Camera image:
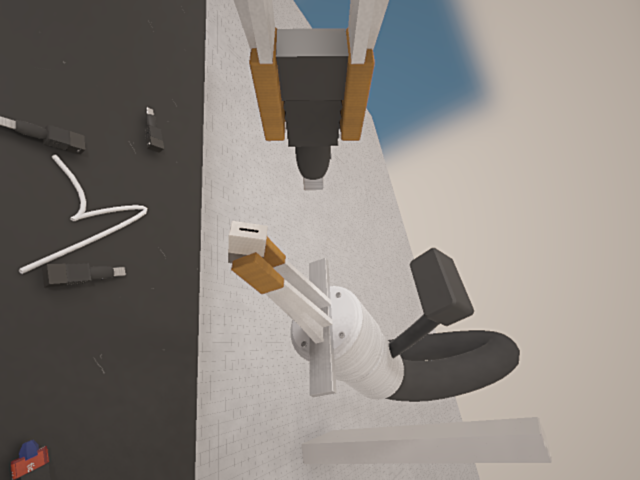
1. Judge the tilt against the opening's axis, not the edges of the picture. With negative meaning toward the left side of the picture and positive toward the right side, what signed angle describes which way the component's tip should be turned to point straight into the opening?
-11.3°
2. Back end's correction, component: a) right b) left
a
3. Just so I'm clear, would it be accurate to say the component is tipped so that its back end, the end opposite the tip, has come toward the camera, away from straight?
Yes
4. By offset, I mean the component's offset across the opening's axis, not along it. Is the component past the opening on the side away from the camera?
Yes
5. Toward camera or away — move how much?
9.1 mm toward the camera.
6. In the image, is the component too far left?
No
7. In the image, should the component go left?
Yes
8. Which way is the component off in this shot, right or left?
It's off to the right.
